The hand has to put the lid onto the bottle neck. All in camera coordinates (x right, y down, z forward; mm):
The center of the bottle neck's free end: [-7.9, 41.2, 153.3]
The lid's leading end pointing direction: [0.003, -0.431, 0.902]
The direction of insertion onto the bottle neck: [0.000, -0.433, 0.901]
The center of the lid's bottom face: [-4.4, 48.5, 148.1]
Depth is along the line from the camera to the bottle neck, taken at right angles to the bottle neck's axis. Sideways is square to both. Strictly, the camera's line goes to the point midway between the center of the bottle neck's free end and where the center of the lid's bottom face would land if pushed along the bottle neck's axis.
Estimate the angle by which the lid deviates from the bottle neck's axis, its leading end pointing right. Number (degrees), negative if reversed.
0.2
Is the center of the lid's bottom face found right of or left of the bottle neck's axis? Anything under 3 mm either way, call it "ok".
Right
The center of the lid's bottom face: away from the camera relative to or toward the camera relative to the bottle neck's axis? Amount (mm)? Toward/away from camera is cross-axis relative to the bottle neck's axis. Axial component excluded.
Away, 4.1 mm
